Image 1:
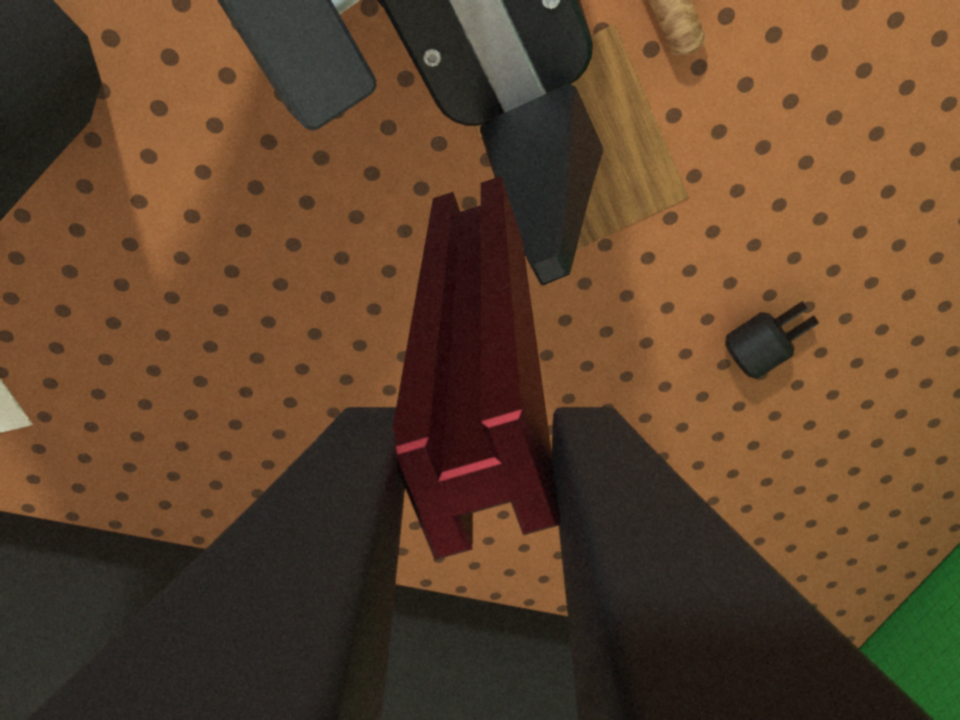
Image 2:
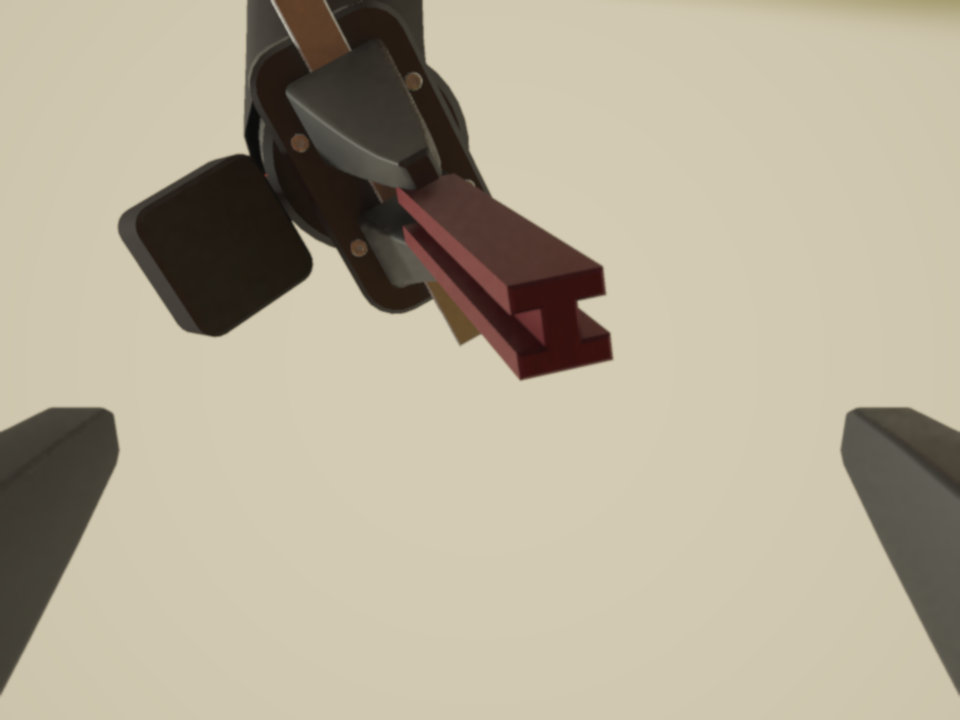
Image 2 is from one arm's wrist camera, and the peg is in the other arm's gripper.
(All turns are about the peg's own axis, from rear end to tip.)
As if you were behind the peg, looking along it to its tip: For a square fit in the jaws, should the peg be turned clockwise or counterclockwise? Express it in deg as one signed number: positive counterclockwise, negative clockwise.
-18
